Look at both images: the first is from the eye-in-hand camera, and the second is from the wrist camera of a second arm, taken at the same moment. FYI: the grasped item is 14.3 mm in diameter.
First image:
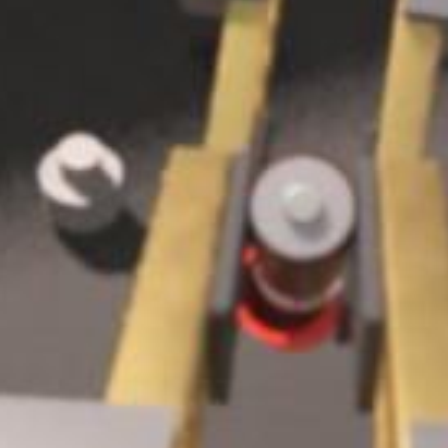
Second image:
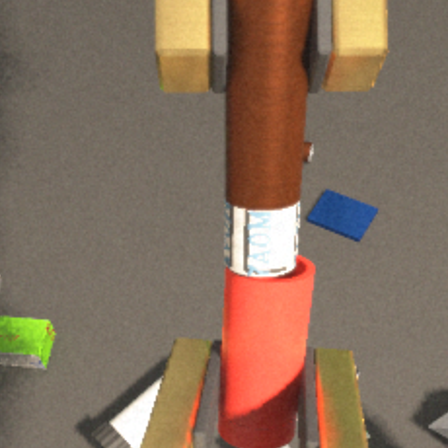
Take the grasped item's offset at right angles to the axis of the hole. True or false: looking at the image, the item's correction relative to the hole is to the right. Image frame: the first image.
False

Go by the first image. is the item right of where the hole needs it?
yes

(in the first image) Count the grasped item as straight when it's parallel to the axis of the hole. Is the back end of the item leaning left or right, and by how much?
Right, 3°

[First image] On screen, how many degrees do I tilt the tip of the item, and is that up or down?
3°, up

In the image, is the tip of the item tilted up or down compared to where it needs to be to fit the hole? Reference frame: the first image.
down

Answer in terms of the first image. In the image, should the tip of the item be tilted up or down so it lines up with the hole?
up

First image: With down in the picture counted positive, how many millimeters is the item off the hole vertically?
-3.2 mm
